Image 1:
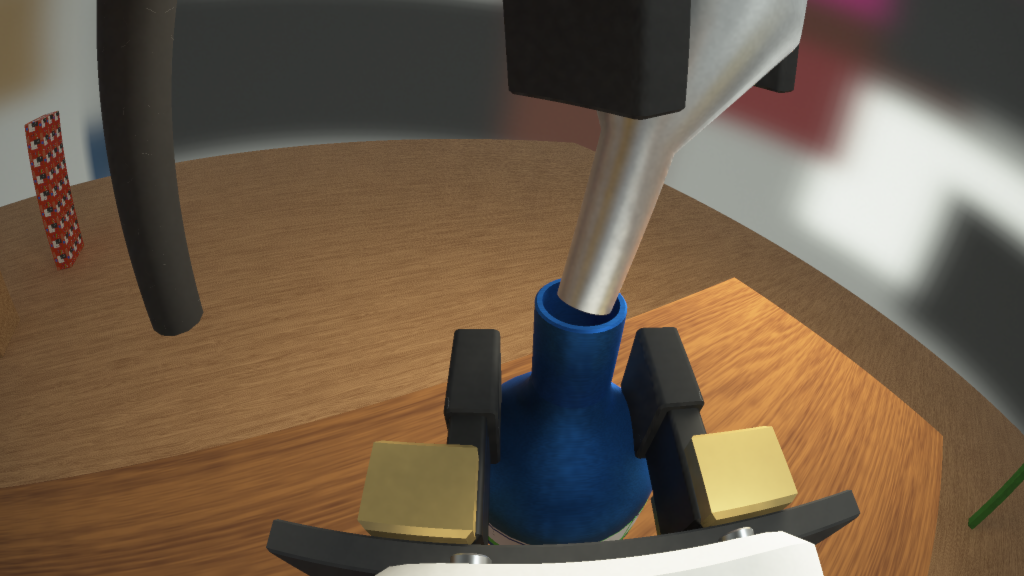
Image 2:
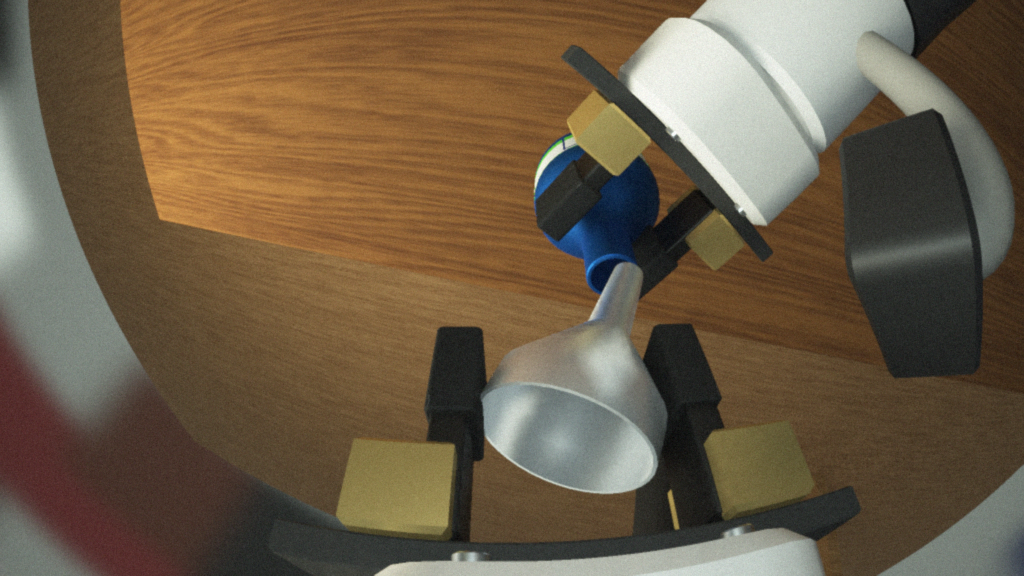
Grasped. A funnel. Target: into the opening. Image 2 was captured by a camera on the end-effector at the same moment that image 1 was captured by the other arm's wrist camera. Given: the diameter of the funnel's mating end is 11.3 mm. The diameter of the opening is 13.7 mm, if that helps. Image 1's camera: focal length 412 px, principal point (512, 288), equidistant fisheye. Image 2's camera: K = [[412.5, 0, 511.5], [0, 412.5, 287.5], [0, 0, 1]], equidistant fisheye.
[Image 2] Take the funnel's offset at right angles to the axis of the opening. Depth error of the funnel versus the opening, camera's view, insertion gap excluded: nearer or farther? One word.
nearer
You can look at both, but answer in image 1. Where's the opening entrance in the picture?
(581, 301)
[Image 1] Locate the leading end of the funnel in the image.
(584, 301)
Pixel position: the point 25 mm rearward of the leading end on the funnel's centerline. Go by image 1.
(635, 148)
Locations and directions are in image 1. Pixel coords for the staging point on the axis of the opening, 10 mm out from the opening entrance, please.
(587, 250)
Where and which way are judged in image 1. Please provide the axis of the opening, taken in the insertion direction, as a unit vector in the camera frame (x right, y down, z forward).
[0.00, 0.82, 0.57]
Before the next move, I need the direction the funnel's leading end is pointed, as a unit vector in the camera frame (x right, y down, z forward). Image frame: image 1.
[-0.26, 0.90, 0.35]
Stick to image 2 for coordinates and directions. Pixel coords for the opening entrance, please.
(612, 276)
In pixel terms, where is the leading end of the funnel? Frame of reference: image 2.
(628, 275)
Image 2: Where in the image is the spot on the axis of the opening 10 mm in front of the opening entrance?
(617, 298)
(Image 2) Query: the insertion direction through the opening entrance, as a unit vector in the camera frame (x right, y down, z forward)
[0.07, -0.63, 0.77]
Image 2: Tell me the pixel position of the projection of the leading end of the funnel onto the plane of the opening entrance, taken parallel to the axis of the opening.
(626, 267)
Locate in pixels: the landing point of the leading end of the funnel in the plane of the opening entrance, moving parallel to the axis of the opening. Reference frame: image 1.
(582, 319)
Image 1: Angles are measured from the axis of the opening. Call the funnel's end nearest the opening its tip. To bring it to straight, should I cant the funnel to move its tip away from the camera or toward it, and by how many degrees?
Tip away from the camera, 16°
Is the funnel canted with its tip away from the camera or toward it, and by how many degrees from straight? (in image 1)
Tip toward the camera, 16°
